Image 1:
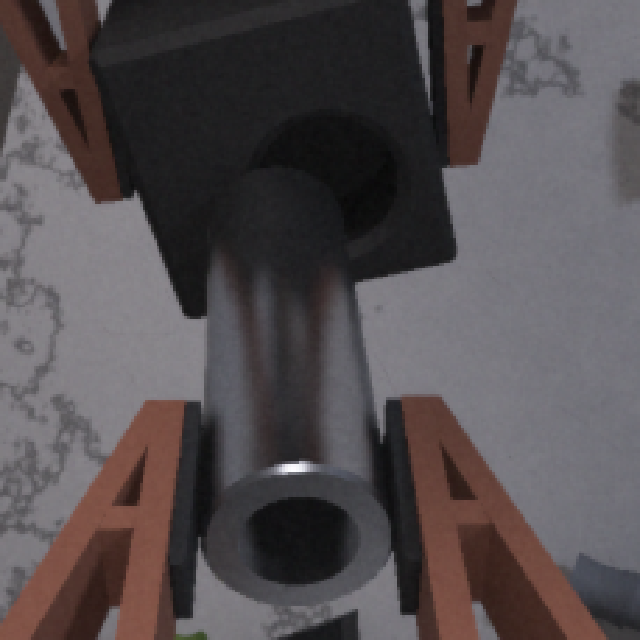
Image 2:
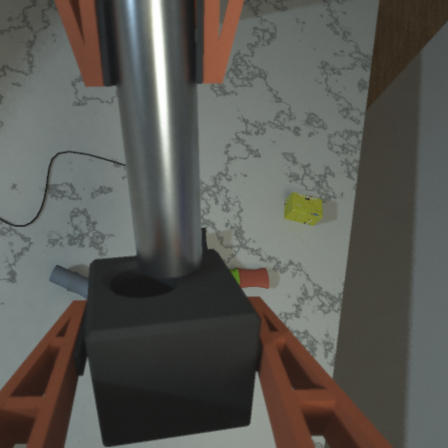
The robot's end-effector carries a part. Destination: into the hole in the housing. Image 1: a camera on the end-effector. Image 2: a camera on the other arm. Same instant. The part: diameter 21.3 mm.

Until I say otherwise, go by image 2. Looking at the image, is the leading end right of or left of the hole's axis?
Right
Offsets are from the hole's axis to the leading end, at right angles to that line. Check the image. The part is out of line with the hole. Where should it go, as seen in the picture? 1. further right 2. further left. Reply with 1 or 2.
2
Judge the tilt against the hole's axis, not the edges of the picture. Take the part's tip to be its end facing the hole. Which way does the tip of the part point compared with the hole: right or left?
Right
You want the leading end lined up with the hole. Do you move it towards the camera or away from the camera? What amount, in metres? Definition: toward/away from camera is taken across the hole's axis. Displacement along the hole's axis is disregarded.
Towards, 0.004 m
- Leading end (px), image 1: (276, 228)
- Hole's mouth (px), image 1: (327, 189)
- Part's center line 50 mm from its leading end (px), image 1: (290, 424)
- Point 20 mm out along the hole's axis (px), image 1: (332, 252)
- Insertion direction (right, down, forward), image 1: [-0.02, -0.60, 0.80]
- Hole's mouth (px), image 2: (143, 276)
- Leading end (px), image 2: (169, 262)
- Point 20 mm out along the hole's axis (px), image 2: (139, 217)
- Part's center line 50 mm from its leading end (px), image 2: (157, 93)
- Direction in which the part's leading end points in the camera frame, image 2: [0.06, 0.87, 0.49]
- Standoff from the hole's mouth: 0.003 m
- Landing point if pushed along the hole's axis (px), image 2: (170, 269)
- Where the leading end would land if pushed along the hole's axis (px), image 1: (276, 221)
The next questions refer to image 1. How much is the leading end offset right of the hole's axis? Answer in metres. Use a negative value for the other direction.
-0.008
